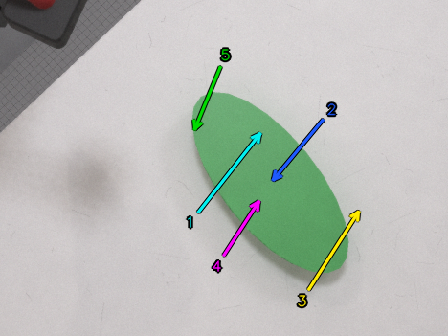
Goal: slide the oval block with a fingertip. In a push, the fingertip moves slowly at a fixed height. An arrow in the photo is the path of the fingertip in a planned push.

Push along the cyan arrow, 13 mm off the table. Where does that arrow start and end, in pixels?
From (198, 212) to (259, 134)

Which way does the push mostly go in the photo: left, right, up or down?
up

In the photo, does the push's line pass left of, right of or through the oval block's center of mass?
Left of it

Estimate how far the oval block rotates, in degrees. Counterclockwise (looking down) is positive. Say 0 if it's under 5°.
-41
